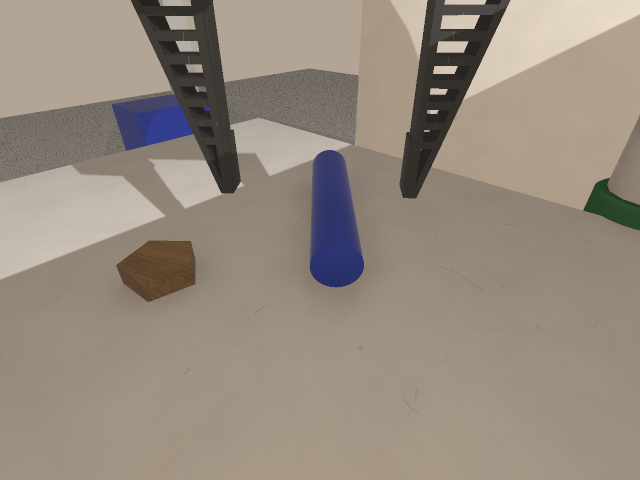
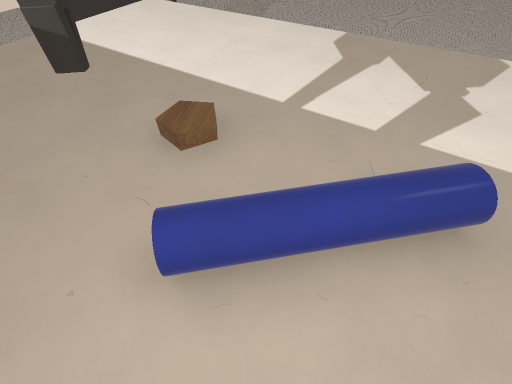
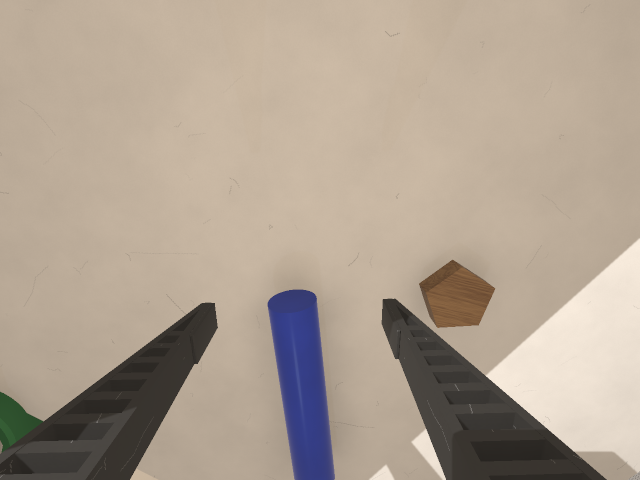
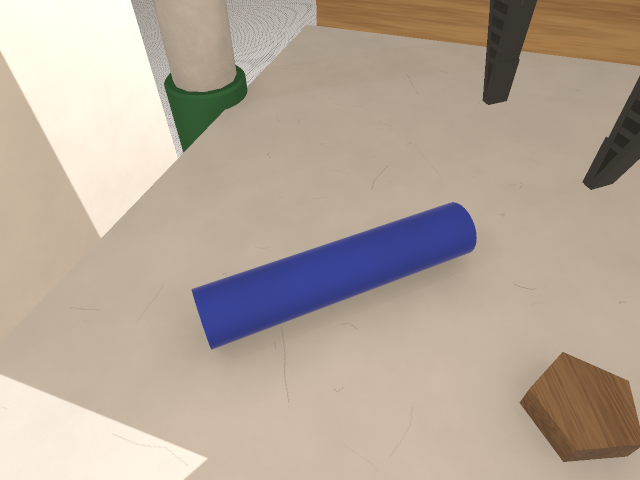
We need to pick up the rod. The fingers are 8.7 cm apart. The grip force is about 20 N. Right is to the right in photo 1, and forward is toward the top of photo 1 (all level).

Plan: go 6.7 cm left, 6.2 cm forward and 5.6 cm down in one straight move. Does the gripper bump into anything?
No.
